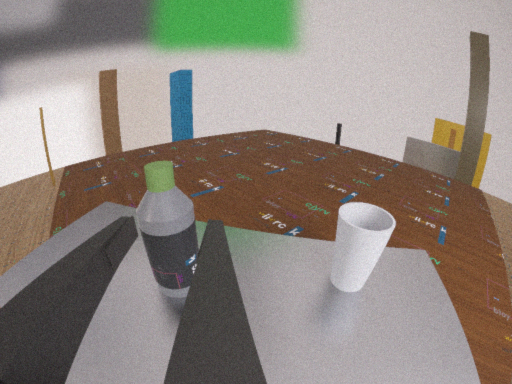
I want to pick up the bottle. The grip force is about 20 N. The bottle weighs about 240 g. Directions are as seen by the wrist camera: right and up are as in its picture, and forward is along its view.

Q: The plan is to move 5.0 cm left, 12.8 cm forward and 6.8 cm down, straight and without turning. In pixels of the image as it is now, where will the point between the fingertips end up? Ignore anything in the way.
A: [174, 268]

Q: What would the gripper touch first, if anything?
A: The bottle
